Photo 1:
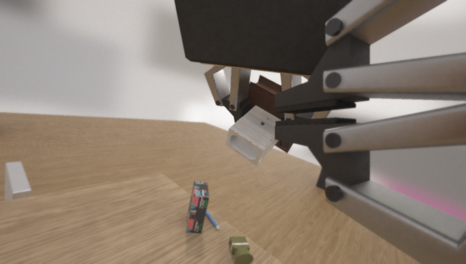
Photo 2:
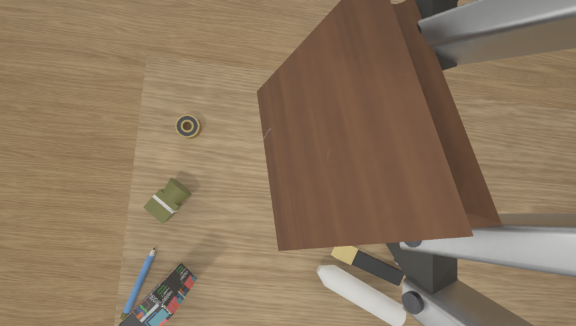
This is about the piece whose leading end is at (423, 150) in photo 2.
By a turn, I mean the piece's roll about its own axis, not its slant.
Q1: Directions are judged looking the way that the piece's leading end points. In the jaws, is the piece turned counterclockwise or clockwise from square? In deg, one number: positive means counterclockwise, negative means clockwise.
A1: 18

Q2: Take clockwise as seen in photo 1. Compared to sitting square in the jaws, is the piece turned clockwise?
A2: yes

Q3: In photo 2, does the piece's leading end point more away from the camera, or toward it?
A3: away

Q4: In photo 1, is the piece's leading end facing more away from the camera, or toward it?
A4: toward
